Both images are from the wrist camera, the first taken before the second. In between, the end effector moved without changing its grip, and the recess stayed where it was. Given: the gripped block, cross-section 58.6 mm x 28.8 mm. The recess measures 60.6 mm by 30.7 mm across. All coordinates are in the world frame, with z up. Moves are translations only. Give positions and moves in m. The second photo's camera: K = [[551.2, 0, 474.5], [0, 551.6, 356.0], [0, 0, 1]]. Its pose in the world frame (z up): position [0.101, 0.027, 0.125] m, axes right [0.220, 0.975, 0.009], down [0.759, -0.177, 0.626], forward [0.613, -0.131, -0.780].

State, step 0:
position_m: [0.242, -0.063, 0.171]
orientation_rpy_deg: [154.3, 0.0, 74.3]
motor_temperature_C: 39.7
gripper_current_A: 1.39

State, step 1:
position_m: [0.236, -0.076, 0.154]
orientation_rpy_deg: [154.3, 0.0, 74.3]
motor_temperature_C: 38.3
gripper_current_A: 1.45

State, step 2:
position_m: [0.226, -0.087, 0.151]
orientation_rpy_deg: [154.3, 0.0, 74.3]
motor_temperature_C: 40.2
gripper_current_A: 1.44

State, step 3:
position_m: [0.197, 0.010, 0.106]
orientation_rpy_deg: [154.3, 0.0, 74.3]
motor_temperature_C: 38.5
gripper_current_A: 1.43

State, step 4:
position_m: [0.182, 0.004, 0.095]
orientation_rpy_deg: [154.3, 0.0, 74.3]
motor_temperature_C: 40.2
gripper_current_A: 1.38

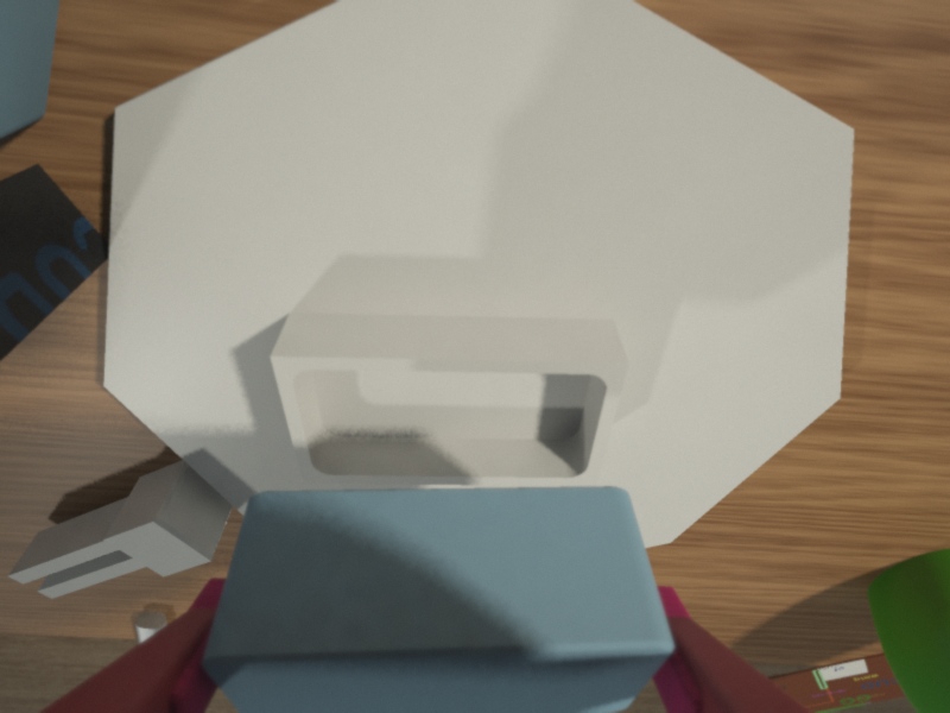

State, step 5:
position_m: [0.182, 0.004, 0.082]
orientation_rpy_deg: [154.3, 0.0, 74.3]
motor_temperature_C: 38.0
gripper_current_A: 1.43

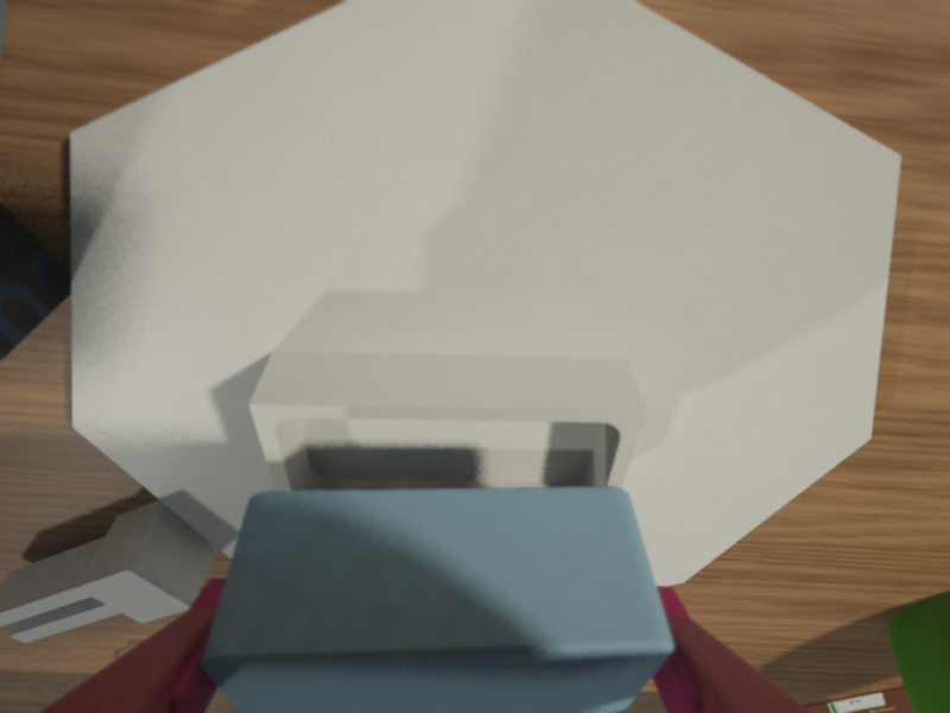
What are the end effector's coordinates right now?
[0.182, 0.004, 0.082]

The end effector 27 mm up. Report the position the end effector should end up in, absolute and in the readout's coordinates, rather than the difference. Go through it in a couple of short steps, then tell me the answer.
Now at [0.182, 0.004, 0.082]
Move by [0.000, 0.000, 0.027]
x: 0.182 + 0.000 = 0.182
y: 0.004 + 0.000 = 0.004
z: 0.082 + 0.027 = 0.109
Answer: [0.182, 0.004, 0.109]

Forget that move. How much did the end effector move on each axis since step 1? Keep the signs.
[-0.054, 0.080, -0.072]
